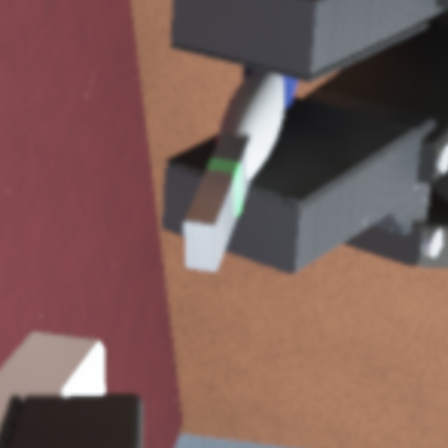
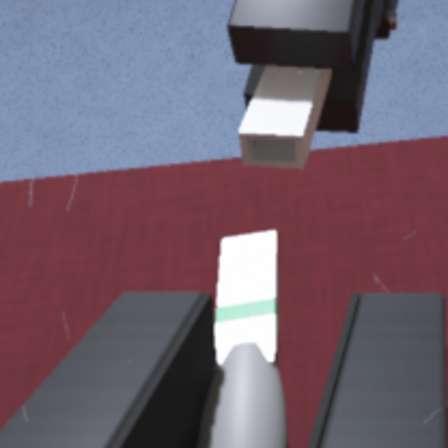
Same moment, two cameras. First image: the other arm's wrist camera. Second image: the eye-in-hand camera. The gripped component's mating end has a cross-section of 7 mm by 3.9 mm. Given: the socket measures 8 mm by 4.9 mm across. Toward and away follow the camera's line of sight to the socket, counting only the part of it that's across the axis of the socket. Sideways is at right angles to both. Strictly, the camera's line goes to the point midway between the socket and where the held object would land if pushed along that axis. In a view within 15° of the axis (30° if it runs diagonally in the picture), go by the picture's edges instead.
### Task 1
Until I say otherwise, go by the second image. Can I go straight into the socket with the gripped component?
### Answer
No. Tilt the gripped component's rear end 12° left, pivoting on its tip. Twist it 4° clockwise, as seen from its rear end. Shift the gripped component 2 mm left and 7 mm farther from the camera. Then push it straight in.

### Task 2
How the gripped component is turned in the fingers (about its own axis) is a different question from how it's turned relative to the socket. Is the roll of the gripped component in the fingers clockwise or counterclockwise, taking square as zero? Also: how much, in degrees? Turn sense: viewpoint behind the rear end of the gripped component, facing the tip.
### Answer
0°
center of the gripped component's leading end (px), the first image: (200, 247)
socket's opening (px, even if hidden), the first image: (68, 383)
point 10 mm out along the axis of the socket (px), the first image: (105, 334)
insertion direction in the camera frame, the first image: [-0.26, 0.23, -0.94]
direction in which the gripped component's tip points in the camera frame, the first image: [-0.22, 0.43, -0.87]
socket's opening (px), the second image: (271, 150)
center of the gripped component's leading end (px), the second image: (251, 243)
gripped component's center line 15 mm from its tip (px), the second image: (247, 337)
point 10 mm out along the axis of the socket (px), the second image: (257, 191)
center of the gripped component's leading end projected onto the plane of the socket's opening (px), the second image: (291, 124)
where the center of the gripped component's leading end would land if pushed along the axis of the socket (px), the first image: (122, 359)
